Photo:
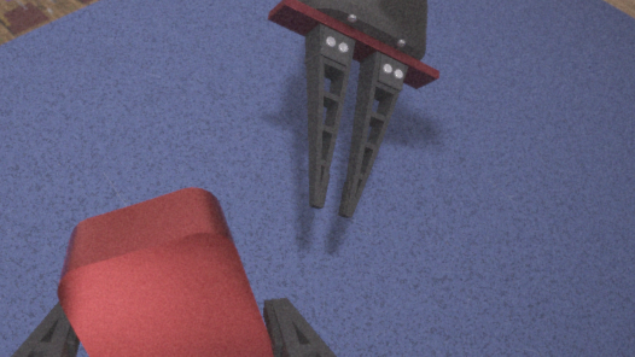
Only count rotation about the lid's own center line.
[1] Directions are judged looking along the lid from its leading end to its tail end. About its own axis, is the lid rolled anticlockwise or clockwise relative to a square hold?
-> clockwise
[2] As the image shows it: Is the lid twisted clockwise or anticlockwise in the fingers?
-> anticlockwise
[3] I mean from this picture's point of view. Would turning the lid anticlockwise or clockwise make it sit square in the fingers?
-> clockwise
